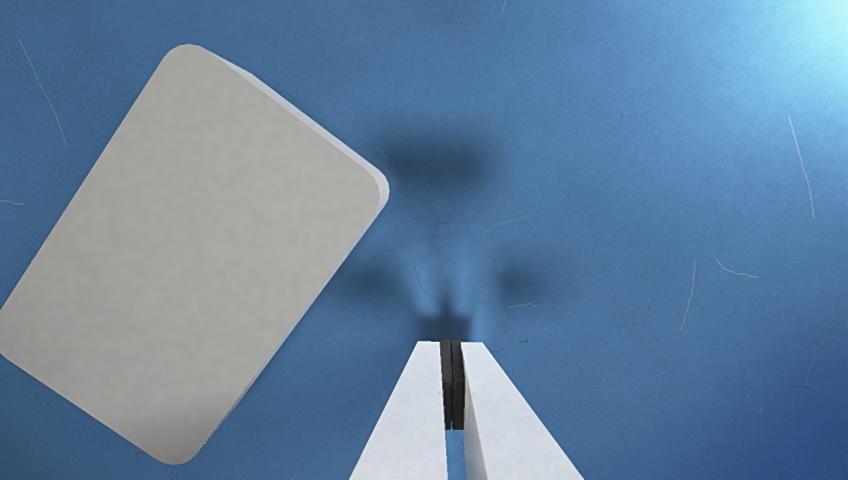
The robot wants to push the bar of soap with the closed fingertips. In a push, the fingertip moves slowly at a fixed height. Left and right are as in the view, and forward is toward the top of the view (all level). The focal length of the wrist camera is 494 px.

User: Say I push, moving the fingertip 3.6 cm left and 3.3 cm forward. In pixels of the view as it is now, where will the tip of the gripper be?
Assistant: (297, 228)

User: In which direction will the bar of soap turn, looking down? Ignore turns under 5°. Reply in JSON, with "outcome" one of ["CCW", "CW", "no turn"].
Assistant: {"outcome": "CCW"}
